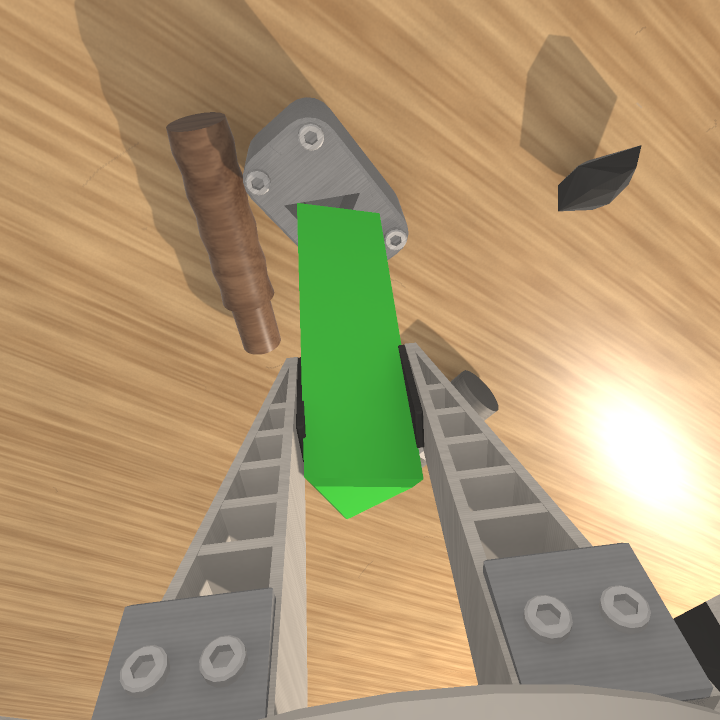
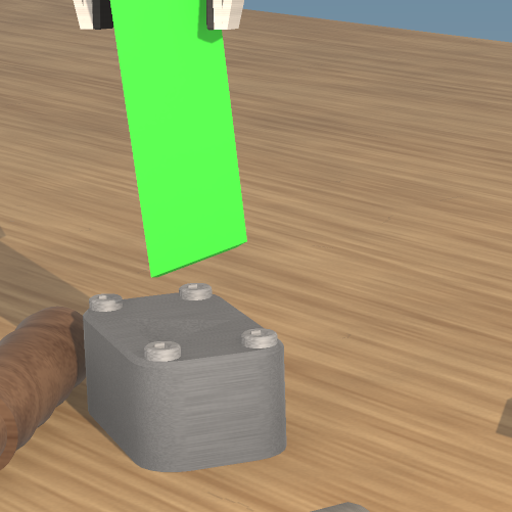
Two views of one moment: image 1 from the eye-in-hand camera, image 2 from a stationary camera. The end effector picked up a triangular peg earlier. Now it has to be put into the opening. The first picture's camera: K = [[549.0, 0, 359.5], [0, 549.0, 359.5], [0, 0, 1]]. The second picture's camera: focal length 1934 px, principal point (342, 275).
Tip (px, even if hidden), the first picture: (334, 224)
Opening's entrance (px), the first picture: (325, 219)
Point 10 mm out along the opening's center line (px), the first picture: (327, 235)
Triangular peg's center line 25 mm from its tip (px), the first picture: (340, 291)
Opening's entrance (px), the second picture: (169, 328)
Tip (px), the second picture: (184, 253)
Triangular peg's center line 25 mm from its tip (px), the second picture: (168, 138)
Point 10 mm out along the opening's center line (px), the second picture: (167, 279)
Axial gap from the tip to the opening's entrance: 14 mm
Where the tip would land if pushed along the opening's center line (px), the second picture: (187, 321)
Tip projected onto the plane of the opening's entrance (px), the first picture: (331, 203)

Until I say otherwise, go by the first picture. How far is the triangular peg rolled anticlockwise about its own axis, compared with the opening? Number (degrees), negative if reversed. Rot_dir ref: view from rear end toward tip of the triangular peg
-19

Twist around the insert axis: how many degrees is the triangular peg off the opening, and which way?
19°, clockwise

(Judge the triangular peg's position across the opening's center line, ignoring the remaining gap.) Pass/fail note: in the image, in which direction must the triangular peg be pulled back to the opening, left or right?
Left

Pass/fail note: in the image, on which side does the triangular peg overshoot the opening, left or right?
Right

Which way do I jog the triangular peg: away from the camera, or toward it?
away

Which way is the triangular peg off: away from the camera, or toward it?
toward

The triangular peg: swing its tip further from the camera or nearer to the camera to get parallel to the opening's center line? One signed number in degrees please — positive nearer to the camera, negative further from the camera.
-14

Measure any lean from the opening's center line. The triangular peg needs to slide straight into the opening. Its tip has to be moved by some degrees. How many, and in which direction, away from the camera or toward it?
14 degrees, away from the camera.

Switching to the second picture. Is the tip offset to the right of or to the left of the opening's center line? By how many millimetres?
4 mm right

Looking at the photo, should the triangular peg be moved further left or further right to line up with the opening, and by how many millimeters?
Further left, 4 mm
